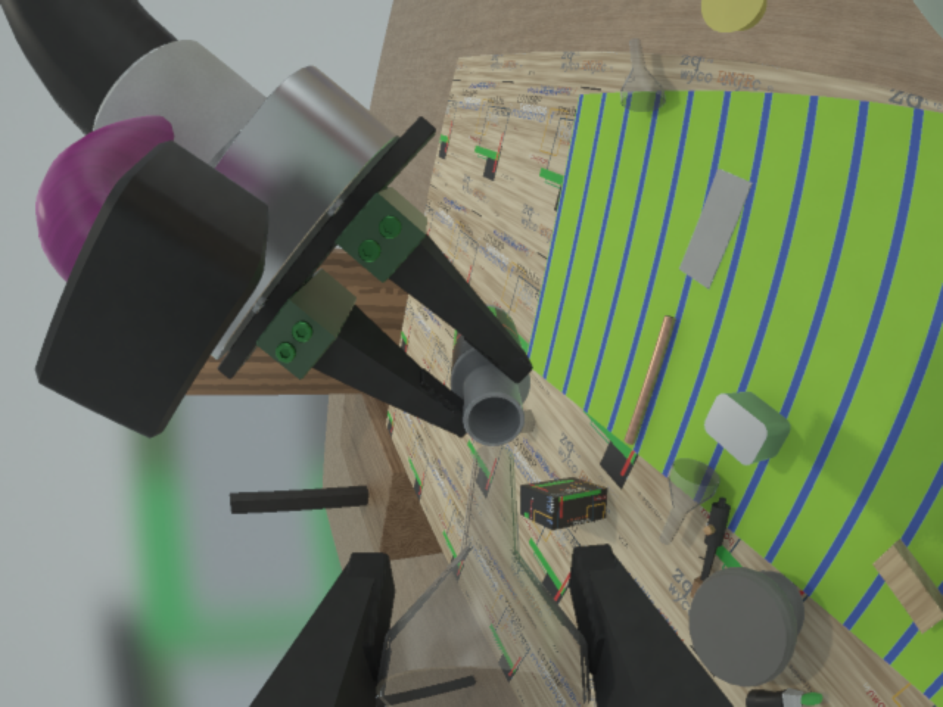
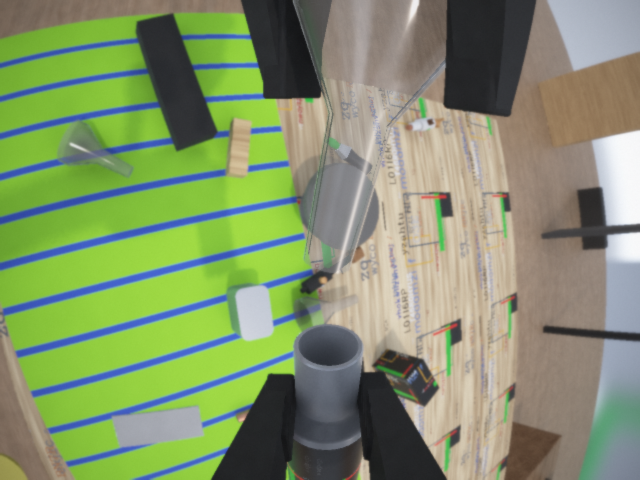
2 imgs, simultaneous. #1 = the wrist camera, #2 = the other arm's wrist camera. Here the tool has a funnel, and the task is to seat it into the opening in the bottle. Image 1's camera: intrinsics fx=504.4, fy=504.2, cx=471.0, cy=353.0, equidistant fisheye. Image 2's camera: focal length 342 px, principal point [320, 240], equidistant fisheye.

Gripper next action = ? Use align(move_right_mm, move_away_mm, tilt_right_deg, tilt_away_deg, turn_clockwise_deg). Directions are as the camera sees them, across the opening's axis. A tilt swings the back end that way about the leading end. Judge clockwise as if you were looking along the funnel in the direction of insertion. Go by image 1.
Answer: align(1.1, 3.0, 5, -12, 0)

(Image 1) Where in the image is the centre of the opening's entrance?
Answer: [494, 420]

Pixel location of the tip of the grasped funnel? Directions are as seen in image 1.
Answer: [493, 458]

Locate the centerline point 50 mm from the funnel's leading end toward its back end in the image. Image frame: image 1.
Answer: [486, 643]

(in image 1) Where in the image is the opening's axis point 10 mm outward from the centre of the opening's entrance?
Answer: [496, 437]

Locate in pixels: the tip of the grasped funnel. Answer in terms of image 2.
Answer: [326, 262]

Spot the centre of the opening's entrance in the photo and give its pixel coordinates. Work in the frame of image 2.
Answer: [328, 344]

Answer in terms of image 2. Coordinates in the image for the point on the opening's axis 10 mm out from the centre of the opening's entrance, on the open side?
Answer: [329, 314]

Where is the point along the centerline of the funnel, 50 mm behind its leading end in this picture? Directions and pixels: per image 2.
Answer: [381, 26]

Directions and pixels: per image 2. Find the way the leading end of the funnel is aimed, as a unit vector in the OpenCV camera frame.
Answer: [-0.21, 0.93, 0.31]

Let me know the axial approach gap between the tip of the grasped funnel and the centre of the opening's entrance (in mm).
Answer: 26 mm

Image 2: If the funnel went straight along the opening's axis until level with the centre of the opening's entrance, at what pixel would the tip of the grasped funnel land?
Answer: [324, 352]

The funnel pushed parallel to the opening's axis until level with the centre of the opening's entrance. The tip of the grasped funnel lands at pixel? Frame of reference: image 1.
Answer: [489, 412]
